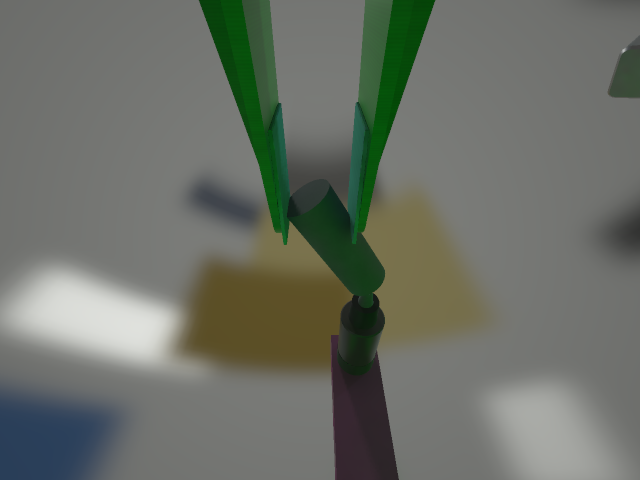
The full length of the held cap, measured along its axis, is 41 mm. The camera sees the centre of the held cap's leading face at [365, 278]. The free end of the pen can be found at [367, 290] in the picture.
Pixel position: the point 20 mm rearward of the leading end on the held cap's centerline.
[340, 244]

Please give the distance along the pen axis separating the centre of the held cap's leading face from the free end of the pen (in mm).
7.7

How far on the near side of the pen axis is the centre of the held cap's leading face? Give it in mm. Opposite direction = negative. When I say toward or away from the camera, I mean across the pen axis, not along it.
0.6

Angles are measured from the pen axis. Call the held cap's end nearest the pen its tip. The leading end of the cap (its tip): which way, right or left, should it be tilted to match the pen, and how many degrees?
Left, 30°

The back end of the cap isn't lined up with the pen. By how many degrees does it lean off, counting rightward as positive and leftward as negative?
-30°

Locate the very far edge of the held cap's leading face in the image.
[367, 261]
